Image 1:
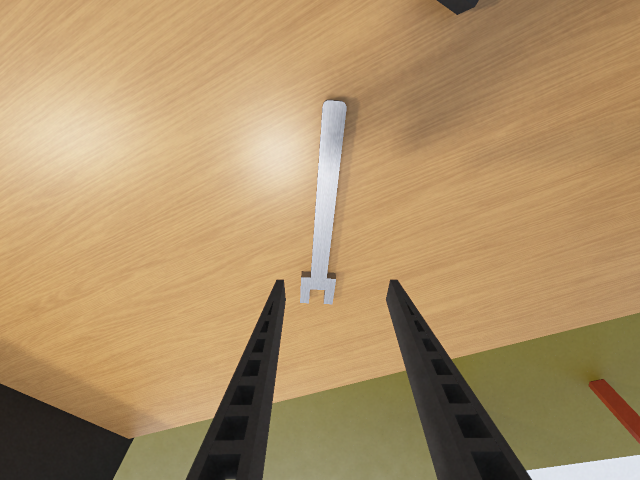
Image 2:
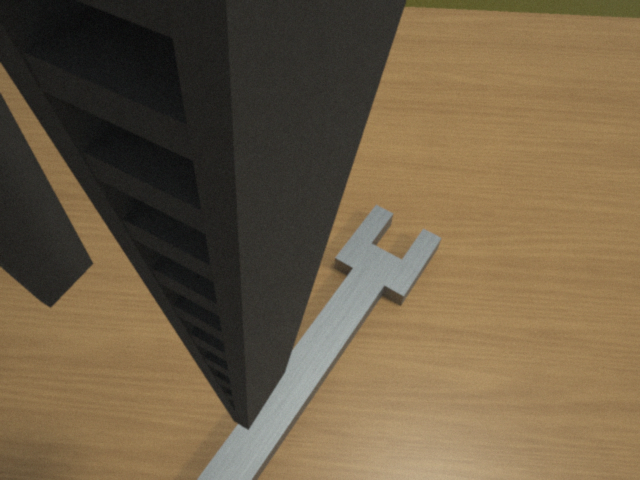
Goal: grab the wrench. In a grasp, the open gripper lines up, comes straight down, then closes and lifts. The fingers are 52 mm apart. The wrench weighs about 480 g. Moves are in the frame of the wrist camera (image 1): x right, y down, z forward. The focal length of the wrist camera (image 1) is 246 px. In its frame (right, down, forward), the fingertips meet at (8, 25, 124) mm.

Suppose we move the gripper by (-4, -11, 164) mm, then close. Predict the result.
It's held firmly, and lifts cleanly.

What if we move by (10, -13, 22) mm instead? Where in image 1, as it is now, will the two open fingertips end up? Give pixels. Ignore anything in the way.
(306, 261) and (394, 261)

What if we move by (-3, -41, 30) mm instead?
(286, 214) and (369, 214)
